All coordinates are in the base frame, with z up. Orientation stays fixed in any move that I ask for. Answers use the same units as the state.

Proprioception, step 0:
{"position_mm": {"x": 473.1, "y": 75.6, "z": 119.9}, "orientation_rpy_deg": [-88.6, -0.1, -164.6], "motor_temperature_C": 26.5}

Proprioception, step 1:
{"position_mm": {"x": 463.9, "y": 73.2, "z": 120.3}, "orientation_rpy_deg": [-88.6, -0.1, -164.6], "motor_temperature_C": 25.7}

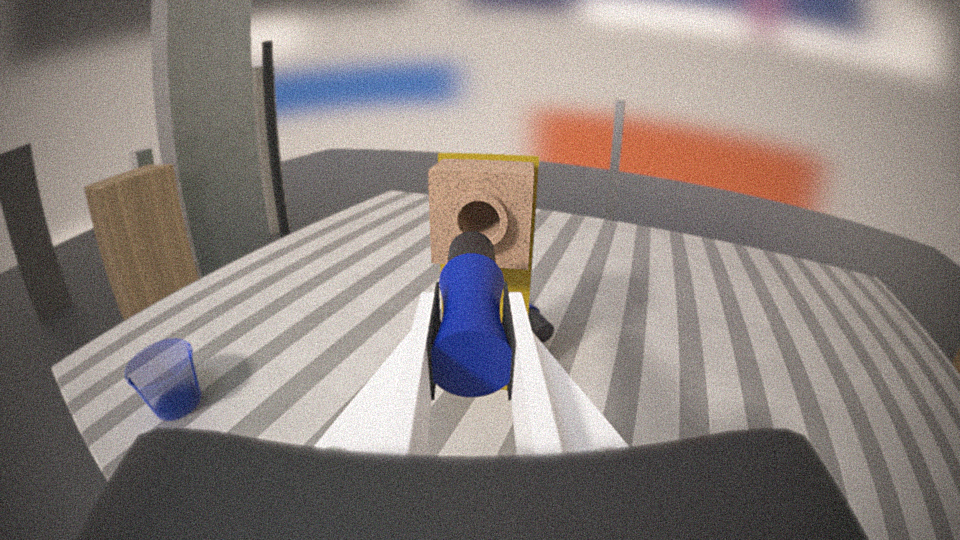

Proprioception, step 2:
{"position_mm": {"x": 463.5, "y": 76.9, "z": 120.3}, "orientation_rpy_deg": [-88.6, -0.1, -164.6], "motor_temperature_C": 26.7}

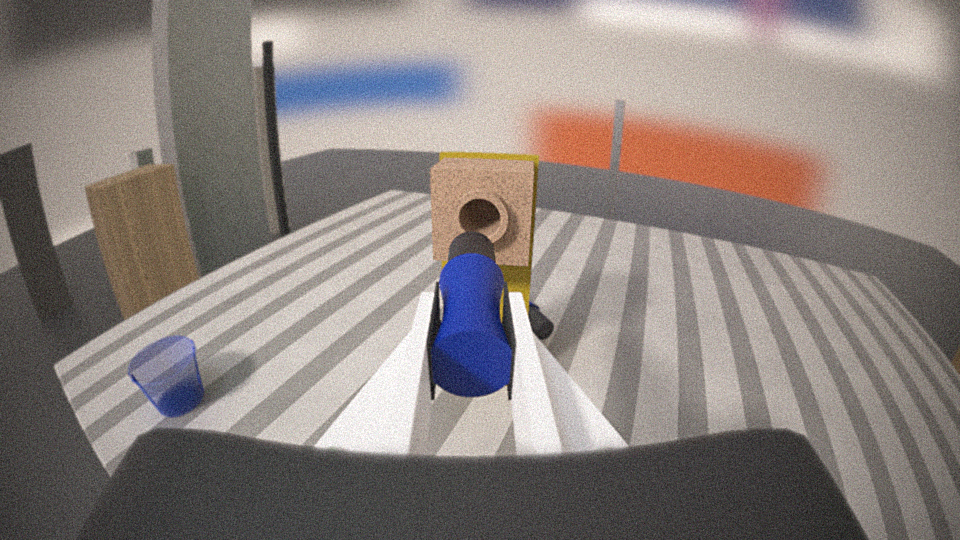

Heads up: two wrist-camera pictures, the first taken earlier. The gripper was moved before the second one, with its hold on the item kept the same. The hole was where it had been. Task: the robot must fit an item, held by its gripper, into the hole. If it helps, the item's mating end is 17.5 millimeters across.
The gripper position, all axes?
{"x": 463.5, "y": 76.9, "z": 120.3}
